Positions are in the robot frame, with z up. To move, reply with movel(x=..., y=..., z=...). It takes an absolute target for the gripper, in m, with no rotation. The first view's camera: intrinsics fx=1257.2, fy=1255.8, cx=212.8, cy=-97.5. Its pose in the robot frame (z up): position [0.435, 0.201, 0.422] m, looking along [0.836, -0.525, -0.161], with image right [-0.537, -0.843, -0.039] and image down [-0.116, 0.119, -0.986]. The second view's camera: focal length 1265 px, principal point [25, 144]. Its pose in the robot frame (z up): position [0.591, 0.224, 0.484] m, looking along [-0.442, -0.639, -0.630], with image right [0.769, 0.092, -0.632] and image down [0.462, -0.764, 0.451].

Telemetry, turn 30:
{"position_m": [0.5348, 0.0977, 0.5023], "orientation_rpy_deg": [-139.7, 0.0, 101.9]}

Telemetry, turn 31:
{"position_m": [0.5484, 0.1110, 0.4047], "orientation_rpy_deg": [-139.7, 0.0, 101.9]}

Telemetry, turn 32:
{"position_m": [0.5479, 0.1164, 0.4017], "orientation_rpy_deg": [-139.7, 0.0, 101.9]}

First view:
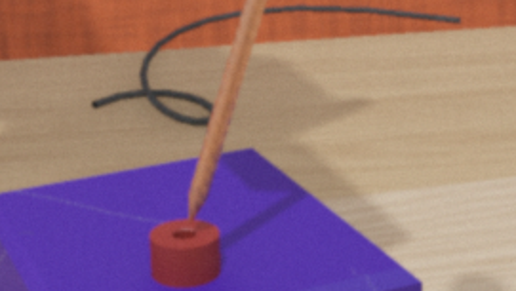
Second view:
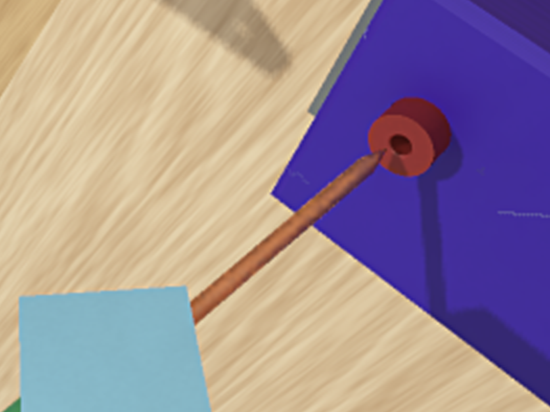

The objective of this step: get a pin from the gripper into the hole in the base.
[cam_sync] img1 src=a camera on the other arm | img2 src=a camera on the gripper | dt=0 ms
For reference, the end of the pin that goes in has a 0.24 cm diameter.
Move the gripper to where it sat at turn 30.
movel(x=0.5348, y=0.0977, z=0.5023)
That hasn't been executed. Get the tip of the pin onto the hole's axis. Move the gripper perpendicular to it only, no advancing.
movel(x=0.5490, y=0.1166, z=0.4017)
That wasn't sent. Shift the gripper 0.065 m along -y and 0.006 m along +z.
movel(x=0.5479, y=0.0514, z=0.4077)
